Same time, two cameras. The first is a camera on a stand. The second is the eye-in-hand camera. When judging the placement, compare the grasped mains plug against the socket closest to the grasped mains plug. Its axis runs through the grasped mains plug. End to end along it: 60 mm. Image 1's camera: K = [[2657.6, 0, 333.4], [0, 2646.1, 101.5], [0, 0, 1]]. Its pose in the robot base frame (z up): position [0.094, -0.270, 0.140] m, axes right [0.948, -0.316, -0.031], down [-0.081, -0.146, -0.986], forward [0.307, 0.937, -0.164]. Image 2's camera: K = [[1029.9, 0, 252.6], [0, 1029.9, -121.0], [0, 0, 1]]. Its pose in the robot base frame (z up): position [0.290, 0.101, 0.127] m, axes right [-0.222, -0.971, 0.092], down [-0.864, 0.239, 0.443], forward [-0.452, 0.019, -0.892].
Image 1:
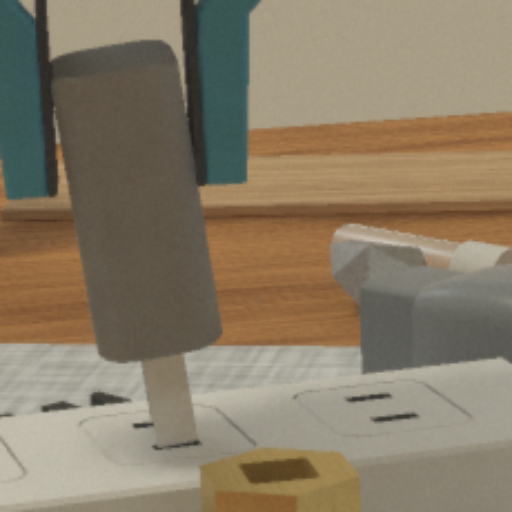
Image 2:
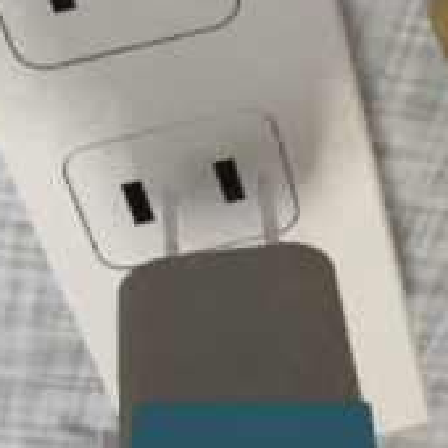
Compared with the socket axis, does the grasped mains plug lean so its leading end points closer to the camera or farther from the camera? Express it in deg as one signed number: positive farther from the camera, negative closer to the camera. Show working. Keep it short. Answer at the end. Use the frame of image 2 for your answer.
Leading end at (216, 191)
20 mm back along its center line: (231, 328)
If it were straight, that would be at (227, 314)
The difference has a component of 14.7 px farther from the camera
At about 6.04 px/mm, that's 14.7 / 6.04 = 2.4 mm
Its back end leans asin(2.4 / 20) = 7° that way, so its leading end points closer to the camera
So: -7

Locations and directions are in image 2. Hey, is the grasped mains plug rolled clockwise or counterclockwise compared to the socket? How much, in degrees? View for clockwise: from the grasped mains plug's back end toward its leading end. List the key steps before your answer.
Across its leading end, its midline runs from (163, 197) to (269, 185)
Matched to the socket, that would run from (165, 204) to (268, 179)
So it's rolled about 10° clockwise
So: 10° clockwise

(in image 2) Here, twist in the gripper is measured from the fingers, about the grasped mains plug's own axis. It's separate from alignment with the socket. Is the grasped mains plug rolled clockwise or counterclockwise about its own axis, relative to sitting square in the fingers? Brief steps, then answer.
Across its leading end, its midline runs from (163, 197) to (269, 185)
Square in the fingers, that would run from (163, 196) to (269, 187)
So it's rolled about 2° counterclockwise
So: counterclockwise

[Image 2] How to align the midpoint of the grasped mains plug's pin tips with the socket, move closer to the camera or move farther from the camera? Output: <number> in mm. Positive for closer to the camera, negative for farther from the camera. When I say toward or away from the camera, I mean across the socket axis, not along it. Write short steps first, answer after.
Image 2: leading end at (216, 191), socket at (184, 192)
Image 1: leading end at (174, 431), socket at (166, 434)
Let g be the gap along the axis, d the offset away from image 2's camera, and s the offset to the right in image 2
s ≈ 4.4 mm
In image 2 it looks 0.2 mm out along the axis: 0.68 g + 0.73 d - 0.02 s = 0.2
In image 1 it looks 0.3 mm out along the axis: 0.96 g - 0.01 d - 0.28 s = 0.3
Solving: g = 1.6 mm, d = -1.1 mm
So: -1.1
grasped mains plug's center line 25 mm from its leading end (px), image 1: (148, 278)
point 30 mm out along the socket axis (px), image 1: (157, 248)
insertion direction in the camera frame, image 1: [0.03, 0.99, 0.16]
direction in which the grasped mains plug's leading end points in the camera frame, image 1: [0.15, 0.97, 0.20]
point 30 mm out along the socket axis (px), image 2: (192, 388)
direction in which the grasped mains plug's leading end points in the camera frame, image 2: [-0.12, -0.55, 0.83]
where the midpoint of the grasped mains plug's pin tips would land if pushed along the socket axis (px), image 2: (216, 183)
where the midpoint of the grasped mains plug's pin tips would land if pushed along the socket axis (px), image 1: (174, 441)
